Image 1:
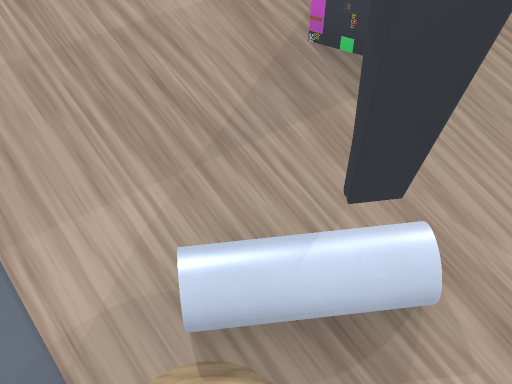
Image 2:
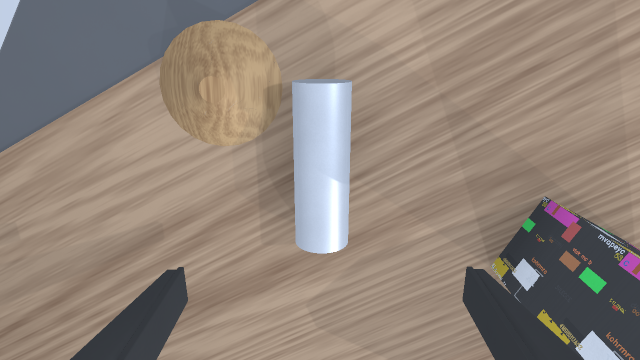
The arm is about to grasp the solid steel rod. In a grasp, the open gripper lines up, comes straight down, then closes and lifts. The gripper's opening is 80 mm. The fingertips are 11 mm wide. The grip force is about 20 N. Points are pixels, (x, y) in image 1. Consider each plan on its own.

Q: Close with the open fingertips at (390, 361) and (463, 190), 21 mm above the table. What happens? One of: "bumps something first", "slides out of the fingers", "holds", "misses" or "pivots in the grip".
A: slides out of the fingers

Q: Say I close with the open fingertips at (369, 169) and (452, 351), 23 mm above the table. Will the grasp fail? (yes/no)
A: yes

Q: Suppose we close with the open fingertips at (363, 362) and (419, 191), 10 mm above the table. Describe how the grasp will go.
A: It swings in the fingers, since they grip too far from its center of mass.

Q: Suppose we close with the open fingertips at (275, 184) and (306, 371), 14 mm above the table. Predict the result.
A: It's held firmly, and lifts cleanly.
